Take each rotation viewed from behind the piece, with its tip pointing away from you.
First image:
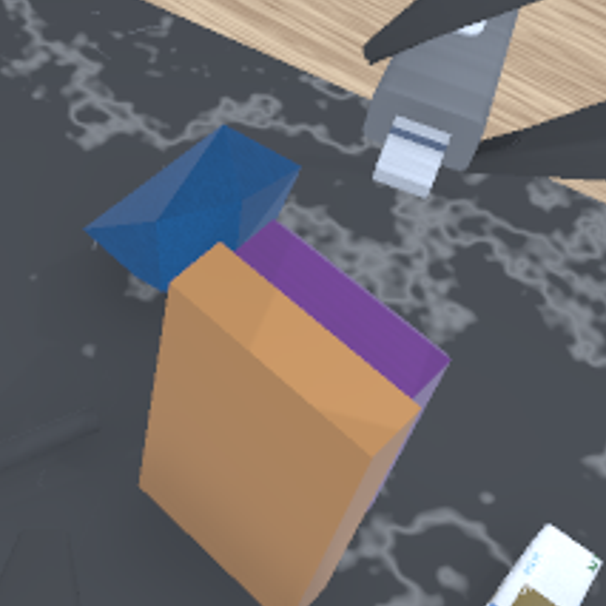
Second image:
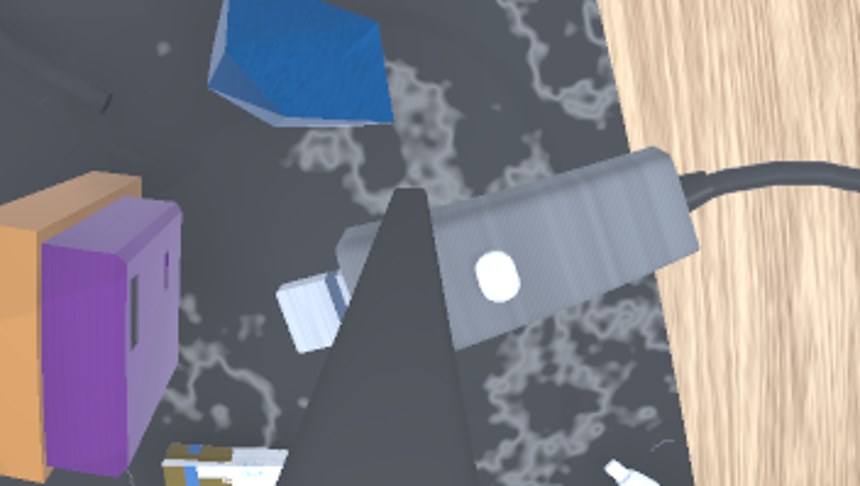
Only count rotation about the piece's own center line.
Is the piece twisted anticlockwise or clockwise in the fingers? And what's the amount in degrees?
30° clockwise
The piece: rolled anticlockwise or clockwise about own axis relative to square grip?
Clockwise
